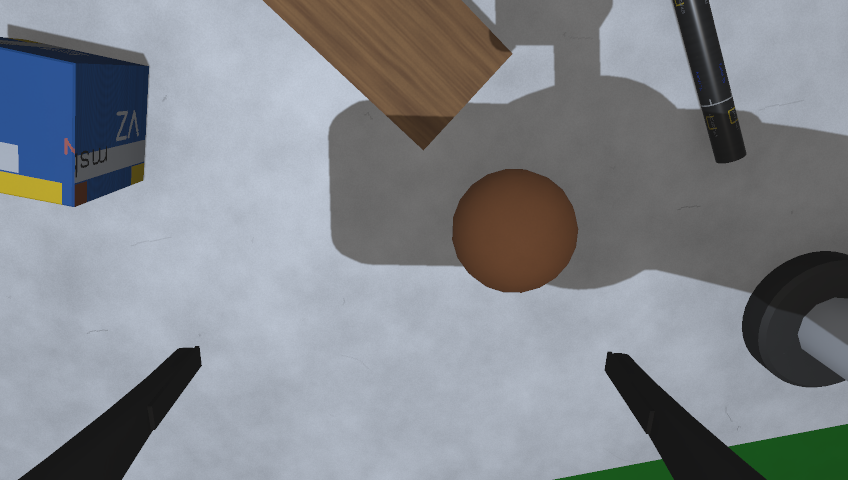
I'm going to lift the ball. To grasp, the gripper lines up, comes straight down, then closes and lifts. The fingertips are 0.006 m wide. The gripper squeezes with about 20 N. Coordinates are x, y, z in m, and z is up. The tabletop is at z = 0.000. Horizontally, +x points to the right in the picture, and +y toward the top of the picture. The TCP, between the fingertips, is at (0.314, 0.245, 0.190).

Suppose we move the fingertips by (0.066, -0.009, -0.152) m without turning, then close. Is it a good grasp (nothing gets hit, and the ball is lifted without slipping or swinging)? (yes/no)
yes

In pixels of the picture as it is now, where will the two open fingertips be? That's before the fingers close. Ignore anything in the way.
(437, 223) and (623, 227)

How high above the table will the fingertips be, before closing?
0.038 m

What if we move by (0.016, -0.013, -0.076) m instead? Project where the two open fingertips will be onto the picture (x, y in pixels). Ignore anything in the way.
(321, 286) and (574, 290)

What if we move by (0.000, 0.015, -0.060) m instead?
(262, 229) and (549, 235)

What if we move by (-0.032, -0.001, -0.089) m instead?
(208, 247) and (453, 252)

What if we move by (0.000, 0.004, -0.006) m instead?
(208, 328) and (598, 334)

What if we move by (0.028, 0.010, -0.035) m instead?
(331, 268) and (656, 274)

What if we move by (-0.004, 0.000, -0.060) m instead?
(255, 268) and (535, 273)

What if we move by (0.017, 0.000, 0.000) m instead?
(268, 354) and (670, 359)

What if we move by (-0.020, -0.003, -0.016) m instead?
(152, 338) and (514, 343)
